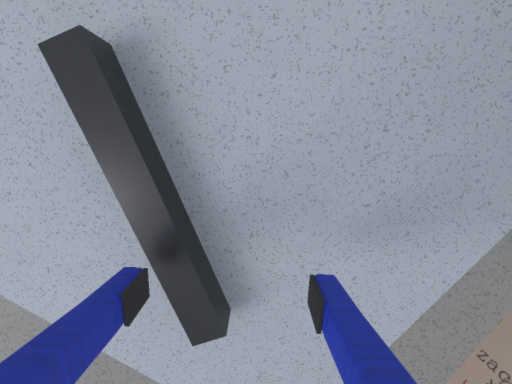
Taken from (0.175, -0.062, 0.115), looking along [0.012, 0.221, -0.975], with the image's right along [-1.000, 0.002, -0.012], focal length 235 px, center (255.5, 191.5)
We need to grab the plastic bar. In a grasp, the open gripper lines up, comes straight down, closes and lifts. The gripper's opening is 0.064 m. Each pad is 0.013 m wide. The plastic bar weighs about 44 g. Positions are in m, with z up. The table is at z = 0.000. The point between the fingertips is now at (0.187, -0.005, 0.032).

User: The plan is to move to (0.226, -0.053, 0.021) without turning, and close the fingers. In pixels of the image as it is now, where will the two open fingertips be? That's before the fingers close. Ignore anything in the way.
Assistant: (53, 158) and (212, 164)

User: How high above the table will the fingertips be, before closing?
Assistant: 0.021 m

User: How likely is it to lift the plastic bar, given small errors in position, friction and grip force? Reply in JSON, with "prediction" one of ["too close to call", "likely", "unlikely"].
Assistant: {"prediction": "unlikely"}

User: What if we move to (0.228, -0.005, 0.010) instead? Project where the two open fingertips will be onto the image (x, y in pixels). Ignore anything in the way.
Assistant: (86, 255) and (215, 260)
